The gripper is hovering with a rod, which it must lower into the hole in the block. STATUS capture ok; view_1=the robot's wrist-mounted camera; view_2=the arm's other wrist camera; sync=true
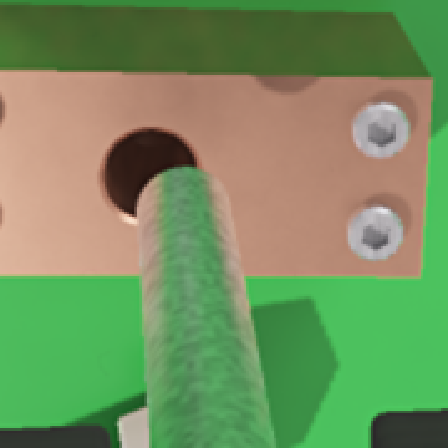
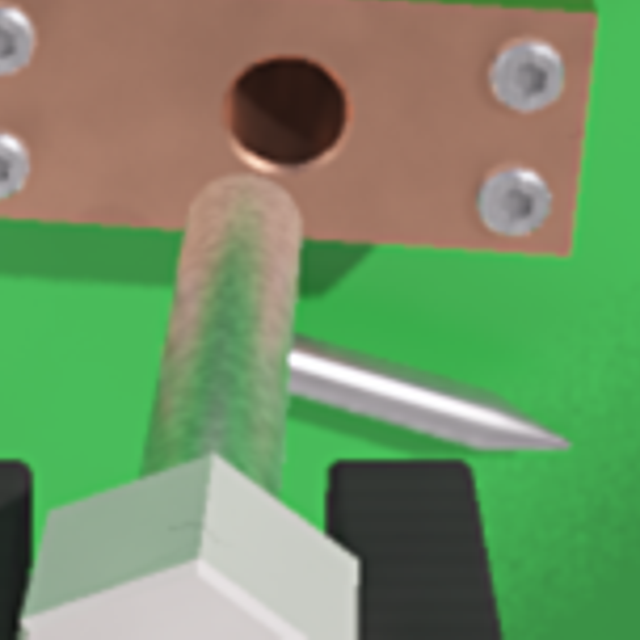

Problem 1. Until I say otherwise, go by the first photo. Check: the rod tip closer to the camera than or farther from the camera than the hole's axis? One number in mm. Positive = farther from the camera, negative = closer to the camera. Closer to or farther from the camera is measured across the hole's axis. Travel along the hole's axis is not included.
-2.4

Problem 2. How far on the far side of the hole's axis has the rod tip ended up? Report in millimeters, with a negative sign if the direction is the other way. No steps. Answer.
-2.4

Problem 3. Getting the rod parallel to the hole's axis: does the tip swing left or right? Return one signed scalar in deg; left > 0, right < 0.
-3

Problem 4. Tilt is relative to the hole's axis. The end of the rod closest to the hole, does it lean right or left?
It leans left.

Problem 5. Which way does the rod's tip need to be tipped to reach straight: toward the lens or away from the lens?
Away from the lens, by 5°.
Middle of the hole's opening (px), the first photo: (150, 177)
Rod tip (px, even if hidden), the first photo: (183, 206)
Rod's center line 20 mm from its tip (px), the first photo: (197, 319)
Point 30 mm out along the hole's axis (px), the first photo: (143, 302)
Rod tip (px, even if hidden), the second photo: (244, 224)
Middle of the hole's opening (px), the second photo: (287, 114)
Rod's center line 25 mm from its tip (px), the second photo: (223, 377)
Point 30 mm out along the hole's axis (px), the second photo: (292, 308)
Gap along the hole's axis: 14.3 mm
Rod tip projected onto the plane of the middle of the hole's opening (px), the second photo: (245, 138)
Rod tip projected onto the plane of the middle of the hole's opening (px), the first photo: (183, 155)

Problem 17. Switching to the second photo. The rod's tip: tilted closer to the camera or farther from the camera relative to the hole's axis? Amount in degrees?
6 degrees farther
